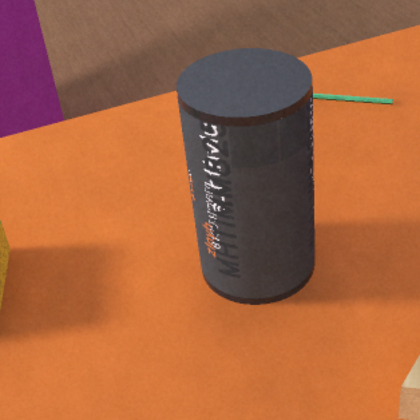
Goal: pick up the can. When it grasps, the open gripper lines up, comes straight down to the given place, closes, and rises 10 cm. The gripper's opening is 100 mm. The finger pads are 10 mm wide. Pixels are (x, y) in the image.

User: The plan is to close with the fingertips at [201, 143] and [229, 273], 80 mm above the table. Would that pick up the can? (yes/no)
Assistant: no
